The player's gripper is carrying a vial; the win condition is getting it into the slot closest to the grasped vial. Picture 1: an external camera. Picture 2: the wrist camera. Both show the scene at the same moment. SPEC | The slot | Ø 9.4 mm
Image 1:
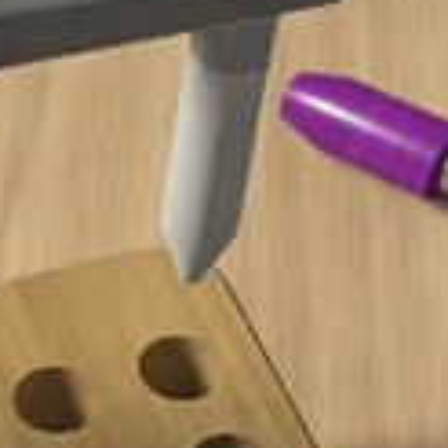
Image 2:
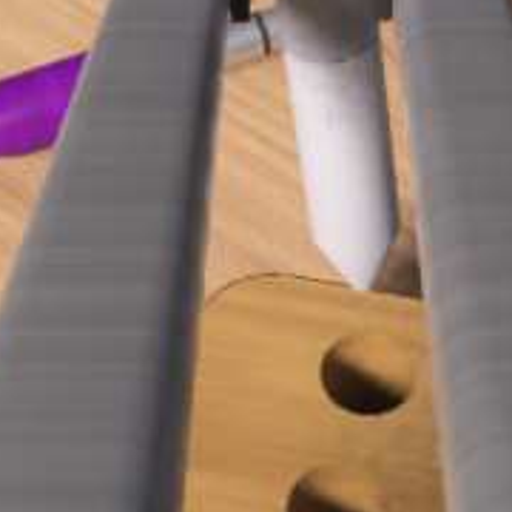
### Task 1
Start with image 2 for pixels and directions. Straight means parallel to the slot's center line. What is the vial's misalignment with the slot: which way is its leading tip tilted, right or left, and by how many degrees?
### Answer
Right, 6.4 degrees
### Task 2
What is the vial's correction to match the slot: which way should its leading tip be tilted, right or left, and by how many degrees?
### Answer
Left, 6.4 degrees
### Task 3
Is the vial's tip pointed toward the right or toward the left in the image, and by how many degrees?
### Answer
Toward the right, 6.4°
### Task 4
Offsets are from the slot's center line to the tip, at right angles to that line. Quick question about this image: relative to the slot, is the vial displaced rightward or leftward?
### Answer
It's displaced leftward.
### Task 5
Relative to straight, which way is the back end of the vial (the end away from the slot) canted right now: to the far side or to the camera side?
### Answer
Far side
